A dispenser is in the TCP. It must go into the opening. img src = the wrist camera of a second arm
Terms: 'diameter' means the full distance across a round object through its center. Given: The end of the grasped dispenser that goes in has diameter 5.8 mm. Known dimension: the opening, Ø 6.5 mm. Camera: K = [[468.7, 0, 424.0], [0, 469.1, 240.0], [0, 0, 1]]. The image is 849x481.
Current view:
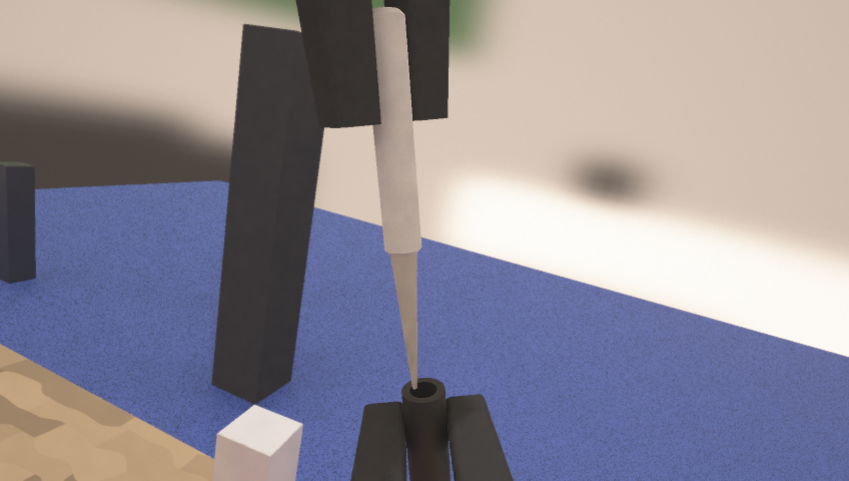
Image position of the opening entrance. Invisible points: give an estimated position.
(423, 389)
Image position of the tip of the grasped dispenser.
(414, 387)
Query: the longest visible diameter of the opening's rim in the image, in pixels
28 px
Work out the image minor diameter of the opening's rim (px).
16 px
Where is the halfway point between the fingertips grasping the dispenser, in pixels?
(387, 122)
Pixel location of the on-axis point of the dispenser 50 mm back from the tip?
(397, 174)
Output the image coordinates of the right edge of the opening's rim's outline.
(437, 388)
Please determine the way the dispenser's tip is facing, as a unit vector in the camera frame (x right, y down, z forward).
[0.07, 0.96, 0.27]
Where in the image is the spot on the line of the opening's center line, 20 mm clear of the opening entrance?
(417, 310)
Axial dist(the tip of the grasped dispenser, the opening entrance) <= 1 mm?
Yes
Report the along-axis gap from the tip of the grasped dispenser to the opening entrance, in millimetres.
0 mm
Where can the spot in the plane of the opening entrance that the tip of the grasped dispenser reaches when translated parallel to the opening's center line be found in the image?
(414, 388)
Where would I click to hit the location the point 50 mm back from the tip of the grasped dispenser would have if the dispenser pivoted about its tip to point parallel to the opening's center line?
(397, 174)
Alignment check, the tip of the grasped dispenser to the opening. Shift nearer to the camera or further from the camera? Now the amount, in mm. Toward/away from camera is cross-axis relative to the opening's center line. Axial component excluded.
Nearer, 1 mm
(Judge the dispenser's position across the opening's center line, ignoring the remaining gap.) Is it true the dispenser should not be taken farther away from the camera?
Yes
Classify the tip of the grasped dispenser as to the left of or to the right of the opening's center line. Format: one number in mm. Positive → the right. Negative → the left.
-2
